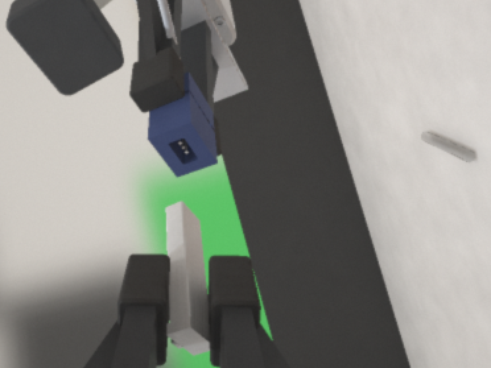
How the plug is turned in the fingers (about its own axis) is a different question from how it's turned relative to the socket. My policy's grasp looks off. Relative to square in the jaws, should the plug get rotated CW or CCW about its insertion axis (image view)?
CW
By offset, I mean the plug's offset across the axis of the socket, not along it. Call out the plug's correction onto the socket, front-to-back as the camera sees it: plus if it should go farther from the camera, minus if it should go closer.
+2.1 mm
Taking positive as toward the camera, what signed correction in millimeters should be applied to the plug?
-2.1 mm
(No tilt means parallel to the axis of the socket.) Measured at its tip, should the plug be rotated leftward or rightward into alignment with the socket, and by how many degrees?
Rightward, 2°
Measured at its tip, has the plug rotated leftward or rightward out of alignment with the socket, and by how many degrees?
Leftward, 2°
